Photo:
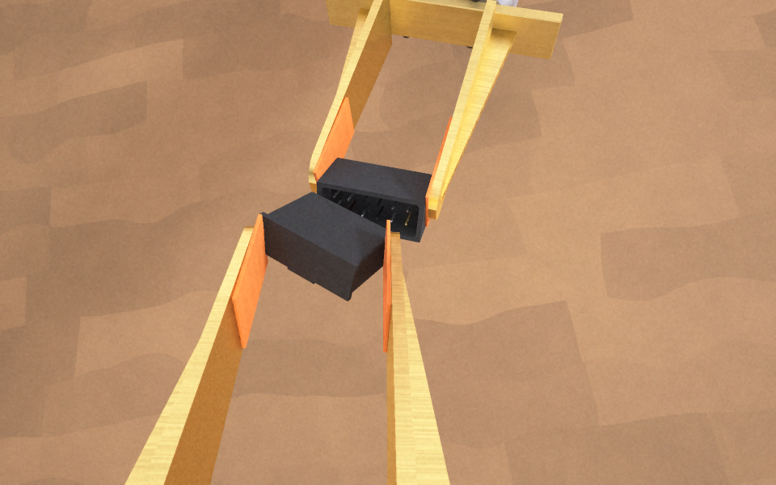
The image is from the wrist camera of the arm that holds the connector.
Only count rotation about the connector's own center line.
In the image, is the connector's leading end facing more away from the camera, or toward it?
away
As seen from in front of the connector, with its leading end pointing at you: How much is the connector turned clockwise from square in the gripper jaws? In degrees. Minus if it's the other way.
-11.1
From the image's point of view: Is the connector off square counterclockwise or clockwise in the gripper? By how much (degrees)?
clockwise, 11.1°
